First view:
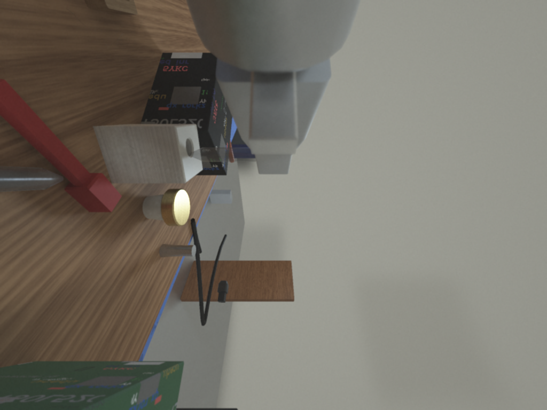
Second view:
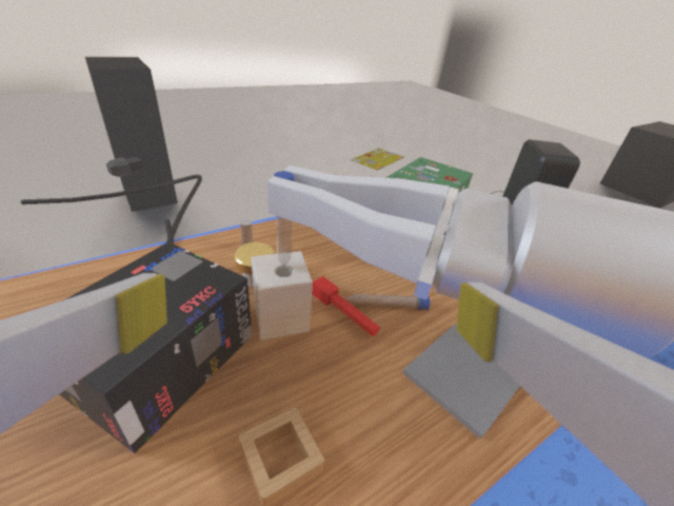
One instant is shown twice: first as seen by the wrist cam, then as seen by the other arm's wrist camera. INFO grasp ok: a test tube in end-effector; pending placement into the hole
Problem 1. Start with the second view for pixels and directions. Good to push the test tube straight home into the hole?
No. Move the test tube 4.9 mm toward the camera. Then slide it straight in.

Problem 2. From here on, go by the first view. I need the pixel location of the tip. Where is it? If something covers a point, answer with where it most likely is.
[190, 154]

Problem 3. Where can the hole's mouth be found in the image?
[190, 147]

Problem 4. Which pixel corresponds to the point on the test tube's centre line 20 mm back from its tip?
[218, 154]

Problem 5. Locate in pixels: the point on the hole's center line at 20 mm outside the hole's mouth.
[218, 147]

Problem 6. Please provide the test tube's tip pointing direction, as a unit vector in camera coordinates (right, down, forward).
[-1.00, 0.00, 0.00]

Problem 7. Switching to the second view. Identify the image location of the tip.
[284, 266]

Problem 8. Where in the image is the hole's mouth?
[284, 270]

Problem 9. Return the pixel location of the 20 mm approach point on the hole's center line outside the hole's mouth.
[284, 247]

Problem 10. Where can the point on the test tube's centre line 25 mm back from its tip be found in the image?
[284, 237]

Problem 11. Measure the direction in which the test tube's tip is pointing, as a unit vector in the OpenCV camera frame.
[-0.08, 0.81, 0.58]

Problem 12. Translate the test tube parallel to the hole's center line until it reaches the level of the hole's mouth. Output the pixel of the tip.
[284, 266]

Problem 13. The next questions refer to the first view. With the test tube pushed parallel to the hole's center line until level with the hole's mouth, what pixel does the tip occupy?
[190, 154]
